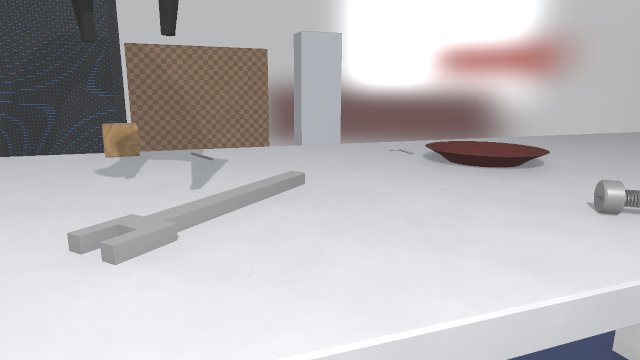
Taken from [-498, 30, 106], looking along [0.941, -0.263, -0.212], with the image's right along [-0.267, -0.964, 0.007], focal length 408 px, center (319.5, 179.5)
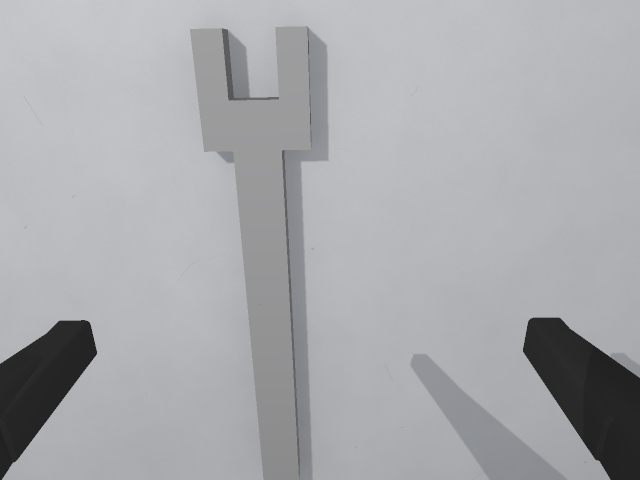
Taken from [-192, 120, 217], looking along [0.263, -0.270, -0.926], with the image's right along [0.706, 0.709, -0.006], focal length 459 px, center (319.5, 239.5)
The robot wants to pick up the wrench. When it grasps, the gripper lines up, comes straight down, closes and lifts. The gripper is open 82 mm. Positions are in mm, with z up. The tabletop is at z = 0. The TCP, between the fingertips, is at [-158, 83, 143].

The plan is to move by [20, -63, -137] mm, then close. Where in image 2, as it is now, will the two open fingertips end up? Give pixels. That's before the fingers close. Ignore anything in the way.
[179, 281] and [338, 280]

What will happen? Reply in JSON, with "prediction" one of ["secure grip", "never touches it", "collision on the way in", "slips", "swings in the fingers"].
{"prediction": "secure grip"}
